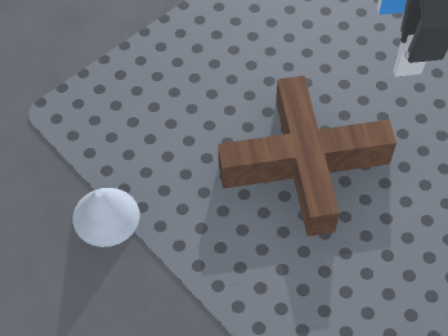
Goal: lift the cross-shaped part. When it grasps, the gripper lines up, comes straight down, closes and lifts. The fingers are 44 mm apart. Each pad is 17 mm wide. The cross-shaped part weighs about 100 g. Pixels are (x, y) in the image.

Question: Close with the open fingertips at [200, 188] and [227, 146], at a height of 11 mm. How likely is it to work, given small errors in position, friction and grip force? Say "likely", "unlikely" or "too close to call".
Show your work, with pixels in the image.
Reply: Way in: clear.
The fingers overlap it by 20 mm from their tips.
They meet a corner or a slope.
That's too steep for friction to hold.
Answer: unlikely
